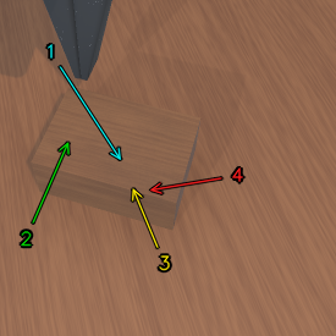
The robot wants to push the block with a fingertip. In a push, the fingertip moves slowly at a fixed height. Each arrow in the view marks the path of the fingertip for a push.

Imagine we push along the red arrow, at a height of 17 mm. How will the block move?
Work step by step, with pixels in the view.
The push goes from (221, 178) to (151, 189).
In the view, it goes mostly left.
The center of mass is at (118, 155).
The push's line passes below the center of mass.
Pushing left, below the center of mass, turns it clockwise.
Answer: It slides, and turns clockwise by about 15° (seen from above).
